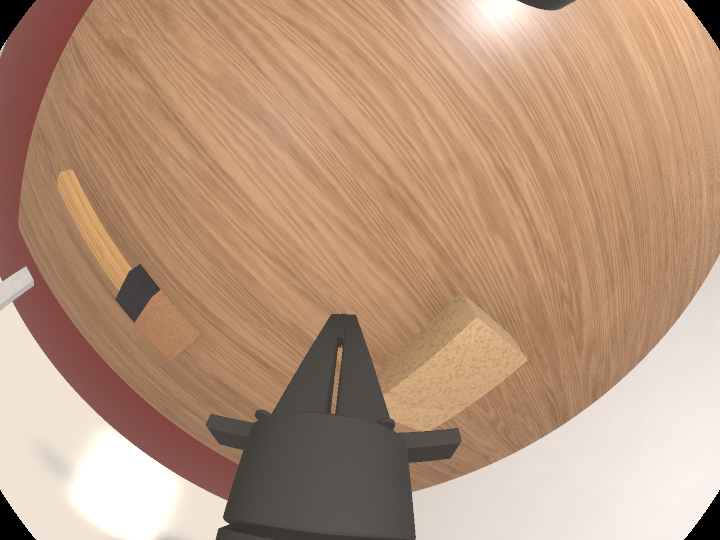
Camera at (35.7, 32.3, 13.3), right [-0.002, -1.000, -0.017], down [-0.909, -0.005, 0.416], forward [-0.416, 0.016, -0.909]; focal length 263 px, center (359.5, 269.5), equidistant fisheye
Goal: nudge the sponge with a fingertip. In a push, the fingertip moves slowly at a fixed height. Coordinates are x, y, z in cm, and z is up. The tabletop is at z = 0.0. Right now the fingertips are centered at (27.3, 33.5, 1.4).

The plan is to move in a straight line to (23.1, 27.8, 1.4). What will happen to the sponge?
It slides along with almost no turn.
